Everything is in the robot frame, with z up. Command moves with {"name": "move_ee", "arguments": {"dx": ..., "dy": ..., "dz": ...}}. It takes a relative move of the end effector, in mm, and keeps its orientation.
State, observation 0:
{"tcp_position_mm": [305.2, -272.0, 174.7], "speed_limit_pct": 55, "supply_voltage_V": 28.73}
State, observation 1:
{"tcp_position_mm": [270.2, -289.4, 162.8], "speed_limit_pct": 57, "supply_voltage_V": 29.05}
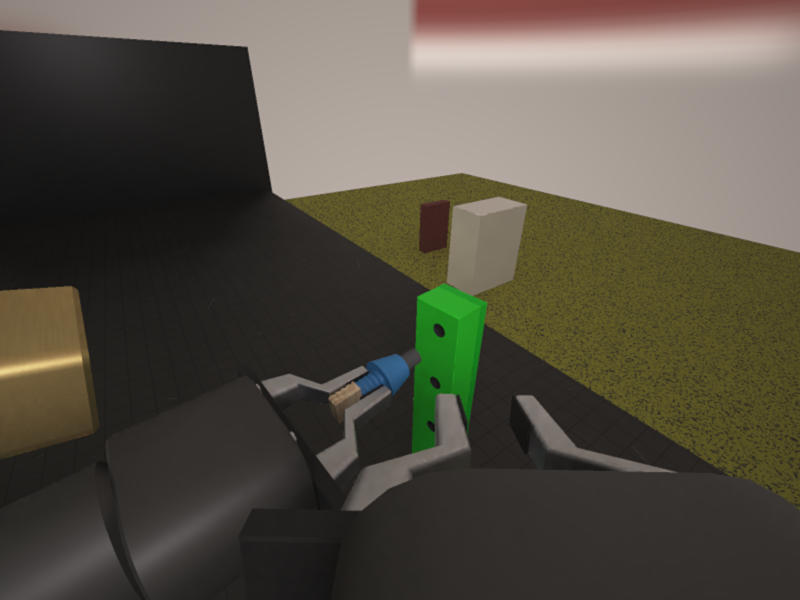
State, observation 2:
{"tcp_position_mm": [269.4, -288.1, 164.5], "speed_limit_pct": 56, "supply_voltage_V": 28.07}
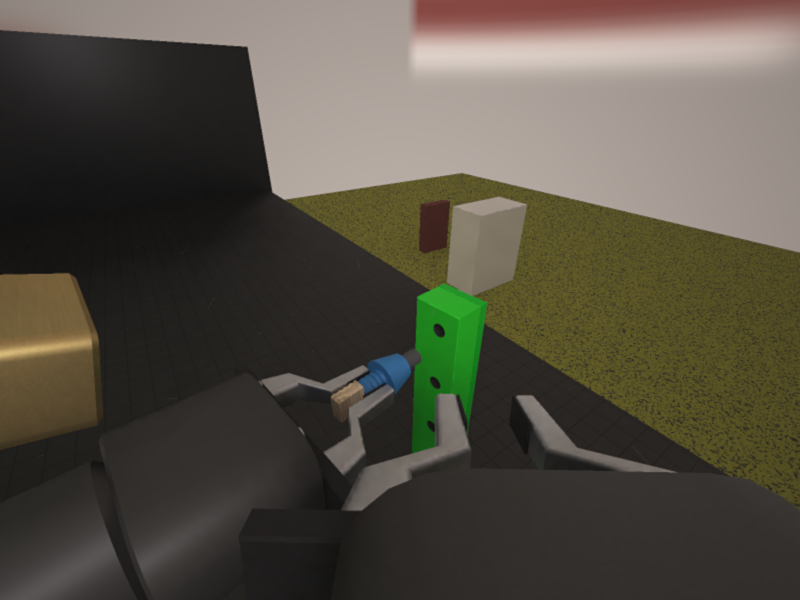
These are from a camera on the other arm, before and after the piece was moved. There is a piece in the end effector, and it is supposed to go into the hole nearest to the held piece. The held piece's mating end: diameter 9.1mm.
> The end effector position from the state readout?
[269.4, -288.1, 164.5]

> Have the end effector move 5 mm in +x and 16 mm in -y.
{"name": "move_ee", "arguments": {"dx": 5.0, "dy": -16.0, "dz": 0.0}}
